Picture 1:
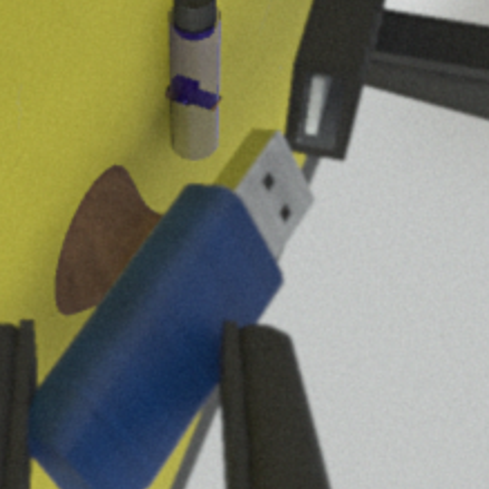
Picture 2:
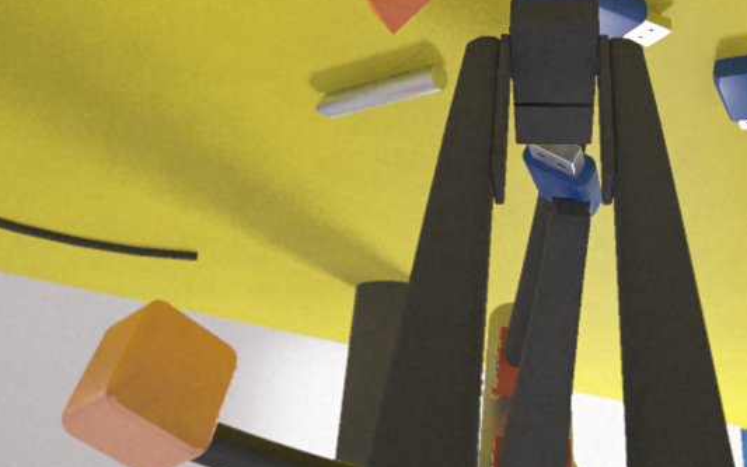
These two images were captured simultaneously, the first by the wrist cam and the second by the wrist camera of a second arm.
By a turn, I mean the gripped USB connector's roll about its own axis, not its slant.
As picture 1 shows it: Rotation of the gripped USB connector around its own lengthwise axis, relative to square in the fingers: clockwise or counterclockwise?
Counterclockwise
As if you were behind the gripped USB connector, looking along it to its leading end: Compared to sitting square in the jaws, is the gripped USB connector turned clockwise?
No
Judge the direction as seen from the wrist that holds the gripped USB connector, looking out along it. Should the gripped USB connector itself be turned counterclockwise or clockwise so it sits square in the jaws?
Clockwise
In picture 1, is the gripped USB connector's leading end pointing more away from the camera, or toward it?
Away
